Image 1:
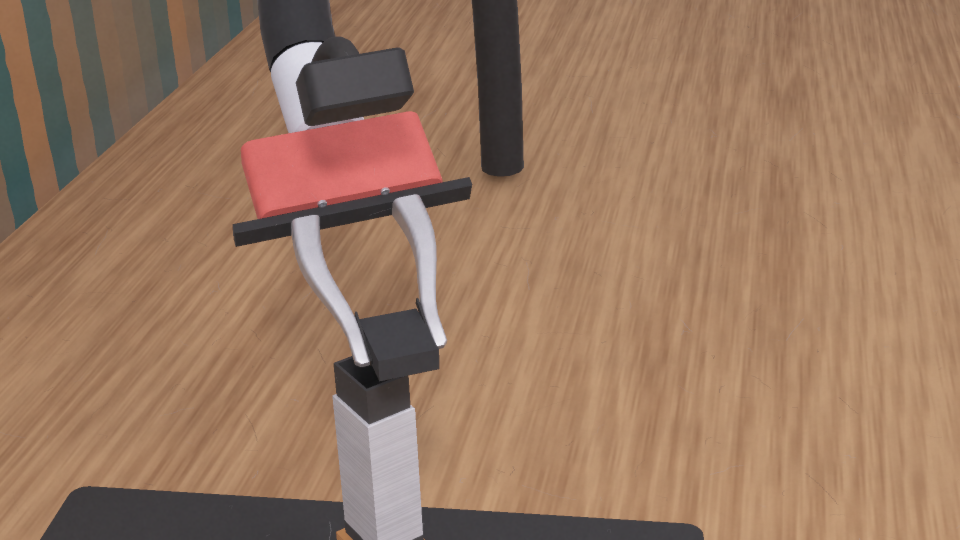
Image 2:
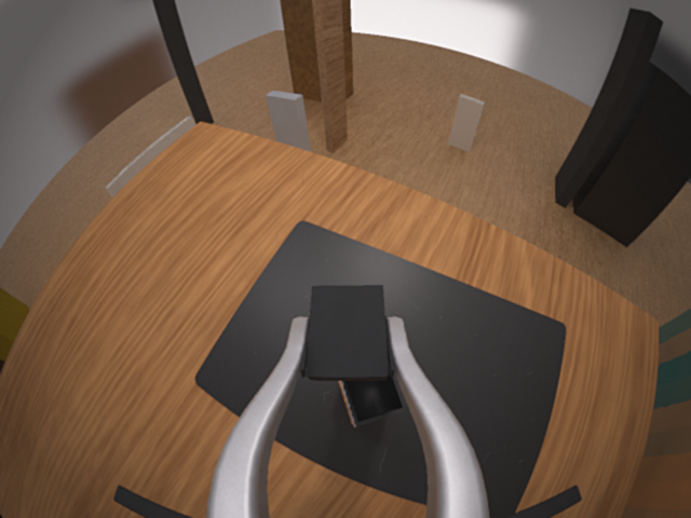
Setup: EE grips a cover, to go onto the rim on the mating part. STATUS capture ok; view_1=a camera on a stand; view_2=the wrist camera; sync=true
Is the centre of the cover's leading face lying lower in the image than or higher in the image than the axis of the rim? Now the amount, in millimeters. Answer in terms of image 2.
higher, 20.9 mm
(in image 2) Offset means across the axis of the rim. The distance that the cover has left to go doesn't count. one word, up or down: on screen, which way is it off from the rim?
up
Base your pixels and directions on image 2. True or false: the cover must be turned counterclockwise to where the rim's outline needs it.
True
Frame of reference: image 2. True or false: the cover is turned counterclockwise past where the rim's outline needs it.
False
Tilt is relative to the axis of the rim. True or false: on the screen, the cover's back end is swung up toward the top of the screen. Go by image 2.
True
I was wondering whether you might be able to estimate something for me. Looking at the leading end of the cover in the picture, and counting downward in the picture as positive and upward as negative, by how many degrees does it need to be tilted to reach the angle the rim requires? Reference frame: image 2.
-2.5°
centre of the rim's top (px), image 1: (370, 368)
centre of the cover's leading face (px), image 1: (398, 354)
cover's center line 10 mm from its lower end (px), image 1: (398, 337)
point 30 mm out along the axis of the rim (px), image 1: (366, 319)
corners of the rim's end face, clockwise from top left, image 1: (333, 362), (374, 347), (408, 374), (366, 391)
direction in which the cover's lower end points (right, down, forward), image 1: [0.01, 0.86, 0.52]
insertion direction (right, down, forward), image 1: [0.03, 0.88, 0.48]
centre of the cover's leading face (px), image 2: (348, 337)
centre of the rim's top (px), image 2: (371, 387)
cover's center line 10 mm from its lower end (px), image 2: (347, 330)
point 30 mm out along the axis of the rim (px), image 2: (375, 382)
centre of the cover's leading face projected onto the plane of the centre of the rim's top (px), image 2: (349, 346)
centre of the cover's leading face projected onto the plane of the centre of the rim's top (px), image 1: (401, 385)
